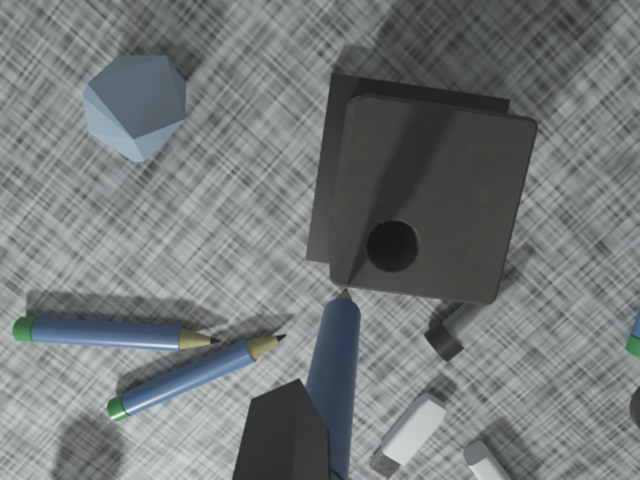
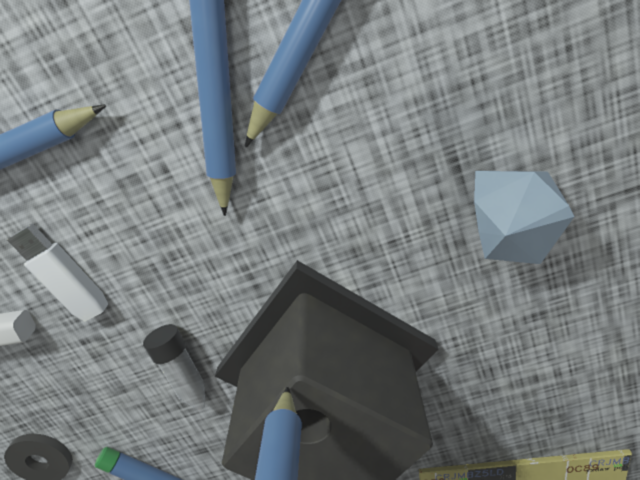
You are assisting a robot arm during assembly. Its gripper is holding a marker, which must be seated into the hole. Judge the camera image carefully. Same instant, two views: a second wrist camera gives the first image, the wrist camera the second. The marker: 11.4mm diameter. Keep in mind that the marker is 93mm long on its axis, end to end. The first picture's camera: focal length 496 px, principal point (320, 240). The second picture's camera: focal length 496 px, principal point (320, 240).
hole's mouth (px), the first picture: (393, 246)
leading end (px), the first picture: (345, 290)
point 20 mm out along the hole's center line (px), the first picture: (403, 264)
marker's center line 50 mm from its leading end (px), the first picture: (332, 376)
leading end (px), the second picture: (287, 388)
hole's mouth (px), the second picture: (307, 426)
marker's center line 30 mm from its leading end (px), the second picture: (279, 452)
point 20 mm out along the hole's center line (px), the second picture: (305, 474)
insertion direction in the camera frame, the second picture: [0.00, -0.46, 0.89]
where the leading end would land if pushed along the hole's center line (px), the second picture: (287, 385)
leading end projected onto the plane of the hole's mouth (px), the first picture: (345, 288)
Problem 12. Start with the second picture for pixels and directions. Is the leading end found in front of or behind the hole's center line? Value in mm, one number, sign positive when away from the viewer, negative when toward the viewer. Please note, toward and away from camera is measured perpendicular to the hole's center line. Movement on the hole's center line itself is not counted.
-20
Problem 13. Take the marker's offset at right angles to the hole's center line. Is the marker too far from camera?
No
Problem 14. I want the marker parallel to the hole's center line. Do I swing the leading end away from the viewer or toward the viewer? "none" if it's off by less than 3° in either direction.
toward
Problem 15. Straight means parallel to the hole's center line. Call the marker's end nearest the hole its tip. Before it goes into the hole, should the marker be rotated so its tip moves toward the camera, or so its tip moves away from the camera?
It should be rotated so its tip moves toward the camera.
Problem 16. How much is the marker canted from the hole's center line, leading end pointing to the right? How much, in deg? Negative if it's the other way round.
+1
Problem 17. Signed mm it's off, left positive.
8 mm
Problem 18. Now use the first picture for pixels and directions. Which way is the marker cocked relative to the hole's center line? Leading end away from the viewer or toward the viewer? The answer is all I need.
toward
